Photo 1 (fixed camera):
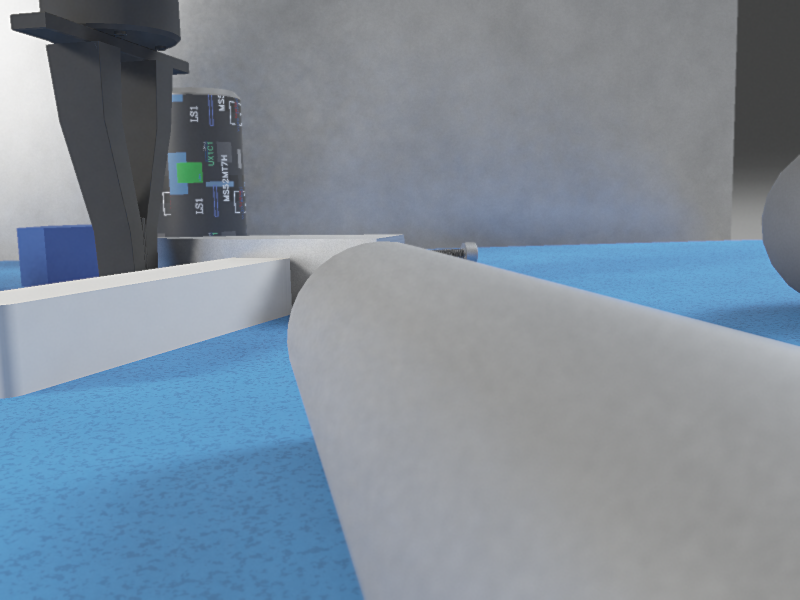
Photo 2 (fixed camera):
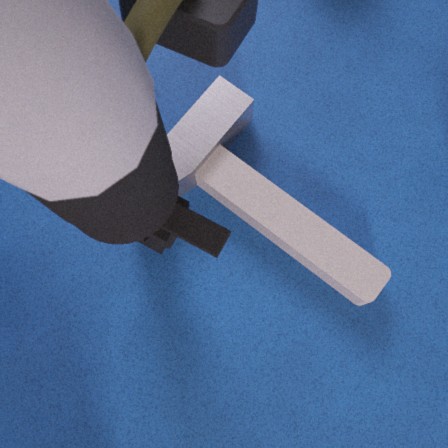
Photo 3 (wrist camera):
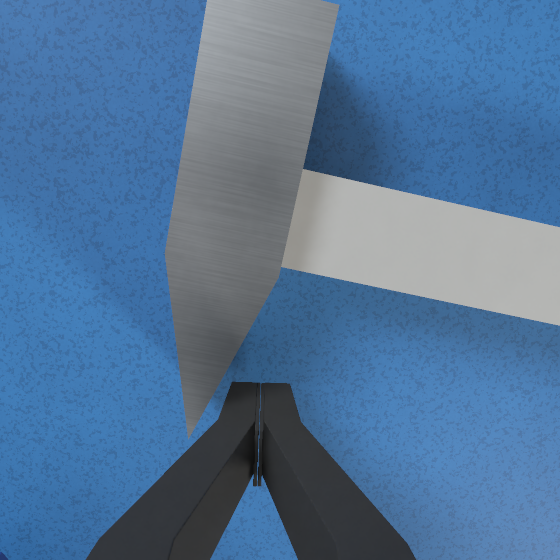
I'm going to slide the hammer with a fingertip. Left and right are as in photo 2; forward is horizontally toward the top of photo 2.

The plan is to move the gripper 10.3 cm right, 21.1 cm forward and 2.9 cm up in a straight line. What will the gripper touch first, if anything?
The hammer
